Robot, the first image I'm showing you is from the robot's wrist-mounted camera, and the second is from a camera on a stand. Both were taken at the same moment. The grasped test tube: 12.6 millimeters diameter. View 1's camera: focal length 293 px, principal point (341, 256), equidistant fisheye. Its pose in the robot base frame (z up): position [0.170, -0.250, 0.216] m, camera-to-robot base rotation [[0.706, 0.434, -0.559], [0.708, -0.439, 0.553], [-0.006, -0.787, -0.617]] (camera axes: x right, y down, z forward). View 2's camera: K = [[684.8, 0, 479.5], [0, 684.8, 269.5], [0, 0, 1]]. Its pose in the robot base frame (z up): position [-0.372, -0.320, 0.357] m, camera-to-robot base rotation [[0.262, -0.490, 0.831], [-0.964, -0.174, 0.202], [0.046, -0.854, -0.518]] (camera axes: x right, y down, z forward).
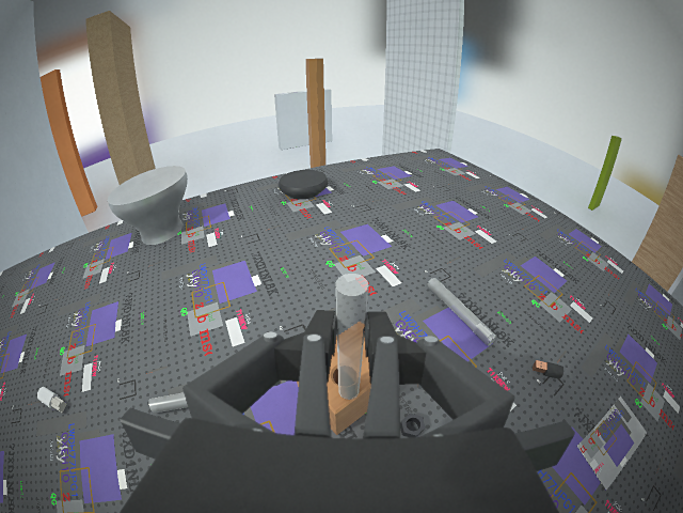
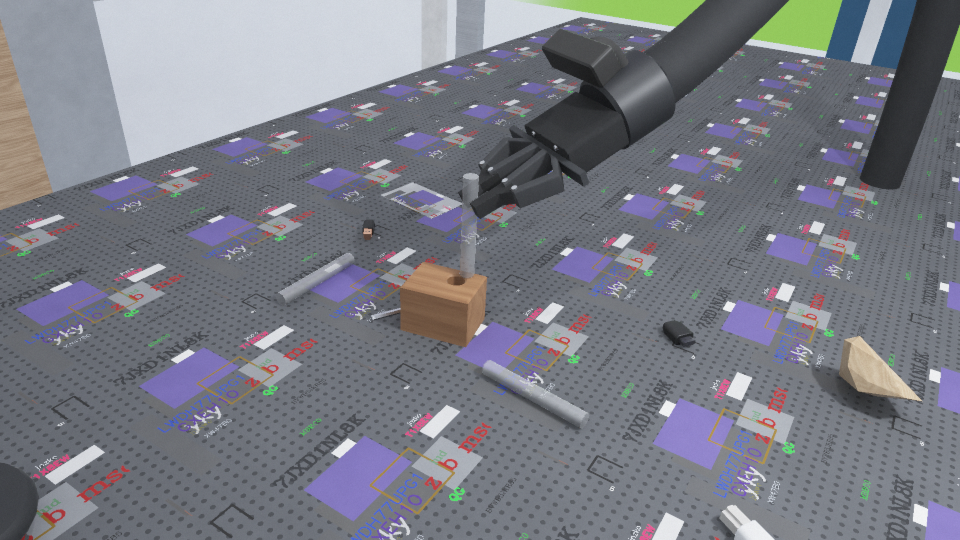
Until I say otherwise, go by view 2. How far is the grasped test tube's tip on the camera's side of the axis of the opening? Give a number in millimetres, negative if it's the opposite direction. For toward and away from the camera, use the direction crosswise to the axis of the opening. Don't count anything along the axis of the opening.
-8

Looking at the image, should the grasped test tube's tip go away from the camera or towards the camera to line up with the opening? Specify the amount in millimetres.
8 mm towards

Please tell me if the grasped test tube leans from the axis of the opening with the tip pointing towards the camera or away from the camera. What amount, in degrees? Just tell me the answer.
0 deg

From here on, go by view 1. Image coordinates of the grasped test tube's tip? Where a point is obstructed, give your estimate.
(348, 391)

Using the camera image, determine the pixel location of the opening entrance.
(345, 374)

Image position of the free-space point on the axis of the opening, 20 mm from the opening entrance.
(345, 358)

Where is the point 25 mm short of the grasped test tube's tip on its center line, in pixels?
(349, 372)

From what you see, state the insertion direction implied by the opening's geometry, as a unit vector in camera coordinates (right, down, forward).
[0.01, 0.79, 0.62]

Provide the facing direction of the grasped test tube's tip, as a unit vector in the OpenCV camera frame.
[0.01, 0.79, 0.62]

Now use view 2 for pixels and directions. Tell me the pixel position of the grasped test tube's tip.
(466, 275)

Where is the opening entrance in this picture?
(455, 279)

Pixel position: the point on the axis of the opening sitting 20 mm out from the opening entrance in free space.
(456, 259)

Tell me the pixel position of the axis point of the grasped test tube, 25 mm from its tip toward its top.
(467, 249)

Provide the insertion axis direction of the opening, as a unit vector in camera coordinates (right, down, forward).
[-0.05, 0.85, 0.52]

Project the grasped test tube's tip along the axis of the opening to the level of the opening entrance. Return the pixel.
(466, 275)

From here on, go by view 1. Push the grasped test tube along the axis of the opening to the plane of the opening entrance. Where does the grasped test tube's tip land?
(348, 391)
